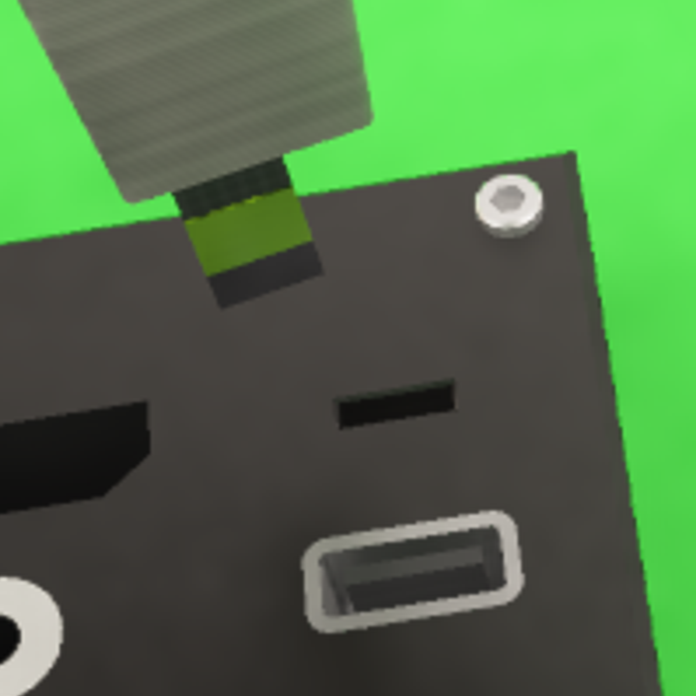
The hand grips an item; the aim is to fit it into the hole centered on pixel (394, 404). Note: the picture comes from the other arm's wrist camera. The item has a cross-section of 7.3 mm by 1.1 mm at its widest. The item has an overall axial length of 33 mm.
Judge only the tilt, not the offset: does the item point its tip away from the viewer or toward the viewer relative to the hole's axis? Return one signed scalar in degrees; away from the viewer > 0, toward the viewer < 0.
0.5

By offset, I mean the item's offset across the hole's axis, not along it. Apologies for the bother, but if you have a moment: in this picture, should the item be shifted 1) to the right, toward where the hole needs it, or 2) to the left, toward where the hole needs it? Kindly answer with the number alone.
1

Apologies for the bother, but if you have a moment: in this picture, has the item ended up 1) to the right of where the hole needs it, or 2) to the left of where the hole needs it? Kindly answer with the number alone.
2

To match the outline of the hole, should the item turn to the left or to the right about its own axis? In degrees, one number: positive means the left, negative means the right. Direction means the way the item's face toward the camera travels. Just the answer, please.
11.9

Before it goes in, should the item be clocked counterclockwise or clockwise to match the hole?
clockwise

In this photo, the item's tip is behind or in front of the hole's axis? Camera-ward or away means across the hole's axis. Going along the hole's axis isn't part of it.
Behind

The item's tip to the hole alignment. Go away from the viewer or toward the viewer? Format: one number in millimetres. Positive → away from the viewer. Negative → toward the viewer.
-3

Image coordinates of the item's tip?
[270, 285]

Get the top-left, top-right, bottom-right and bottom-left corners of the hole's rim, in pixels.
[335, 401], [451, 382], [454, 407], [338, 426]

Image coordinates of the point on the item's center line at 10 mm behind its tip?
[237, 199]

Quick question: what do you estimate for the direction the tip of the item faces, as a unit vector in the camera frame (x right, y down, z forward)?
[0.08, 0.53, 0.85]

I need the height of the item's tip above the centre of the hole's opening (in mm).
14 mm

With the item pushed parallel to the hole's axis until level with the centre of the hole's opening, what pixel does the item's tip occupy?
[310, 396]

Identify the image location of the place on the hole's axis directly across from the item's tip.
[360, 292]

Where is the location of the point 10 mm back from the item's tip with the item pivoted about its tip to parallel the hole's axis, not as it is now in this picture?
[238, 197]
